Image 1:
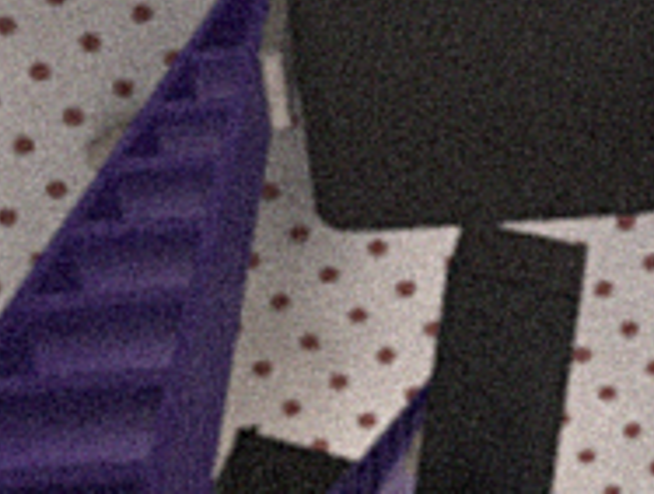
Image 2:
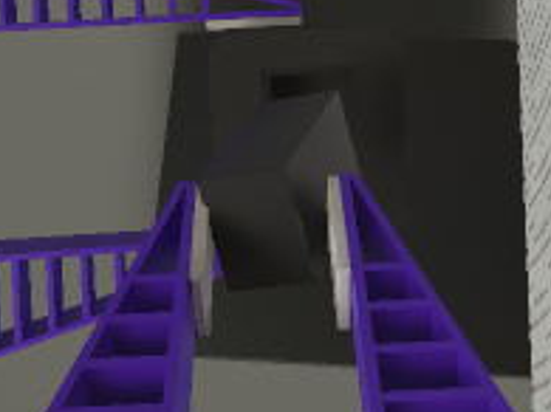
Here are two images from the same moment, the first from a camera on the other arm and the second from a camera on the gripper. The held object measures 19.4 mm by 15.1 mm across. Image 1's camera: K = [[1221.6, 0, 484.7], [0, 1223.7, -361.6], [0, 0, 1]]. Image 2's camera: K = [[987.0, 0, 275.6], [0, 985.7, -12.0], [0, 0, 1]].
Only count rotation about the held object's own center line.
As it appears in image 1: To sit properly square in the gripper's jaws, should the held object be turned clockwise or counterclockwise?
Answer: counterclockwise
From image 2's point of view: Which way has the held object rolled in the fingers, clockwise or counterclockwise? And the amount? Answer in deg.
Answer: counterclockwise, 12 deg
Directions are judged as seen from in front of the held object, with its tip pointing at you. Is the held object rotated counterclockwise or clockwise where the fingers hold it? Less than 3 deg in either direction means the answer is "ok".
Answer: clockwise
